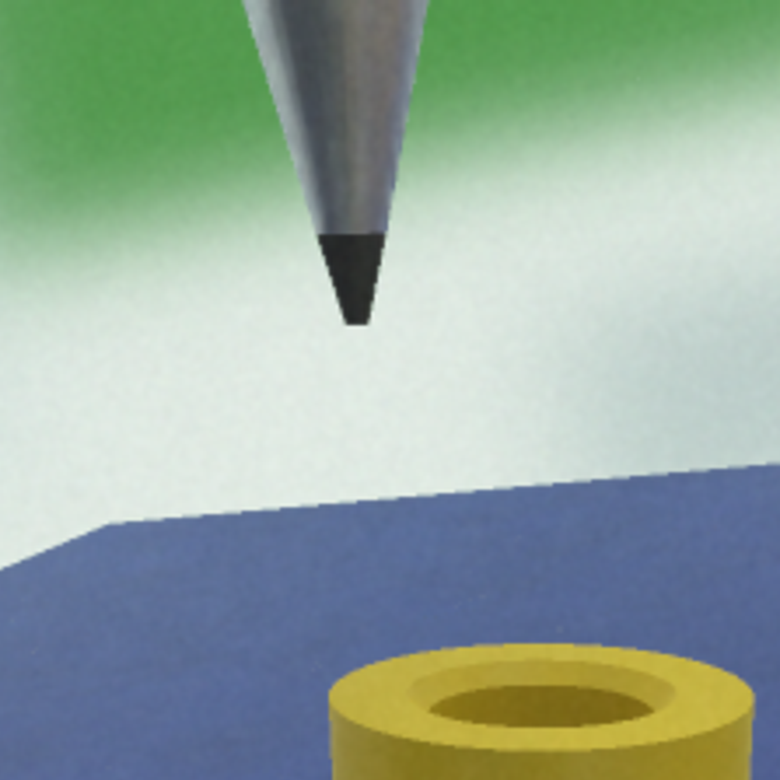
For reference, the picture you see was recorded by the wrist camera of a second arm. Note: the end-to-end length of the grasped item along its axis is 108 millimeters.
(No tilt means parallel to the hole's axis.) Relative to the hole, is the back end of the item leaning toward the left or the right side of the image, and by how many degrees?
Toward the left side, 2 degrees
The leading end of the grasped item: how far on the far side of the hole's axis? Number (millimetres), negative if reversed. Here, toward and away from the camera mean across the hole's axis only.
-0.8
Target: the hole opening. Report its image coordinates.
[541, 691]
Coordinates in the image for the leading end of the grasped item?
[357, 324]
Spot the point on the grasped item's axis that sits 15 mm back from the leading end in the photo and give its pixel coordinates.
[341, 75]
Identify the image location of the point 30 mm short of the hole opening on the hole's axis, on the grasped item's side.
[542, 251]
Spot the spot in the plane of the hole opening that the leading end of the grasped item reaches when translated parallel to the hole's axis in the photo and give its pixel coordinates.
[370, 695]
